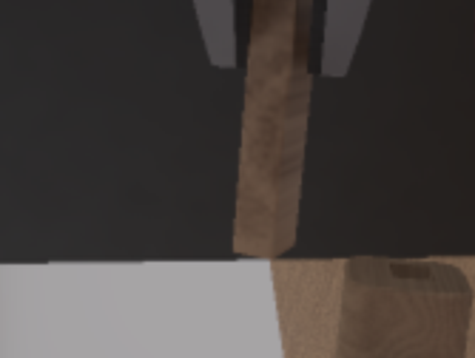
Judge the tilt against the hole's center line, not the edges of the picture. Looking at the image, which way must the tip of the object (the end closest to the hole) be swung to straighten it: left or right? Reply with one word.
right
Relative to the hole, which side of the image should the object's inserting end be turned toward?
Right
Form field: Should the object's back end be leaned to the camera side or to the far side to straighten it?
The back end should be leaned 5° to the far side.
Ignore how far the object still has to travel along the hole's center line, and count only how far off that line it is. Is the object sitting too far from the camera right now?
No
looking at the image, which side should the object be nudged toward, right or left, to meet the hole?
right
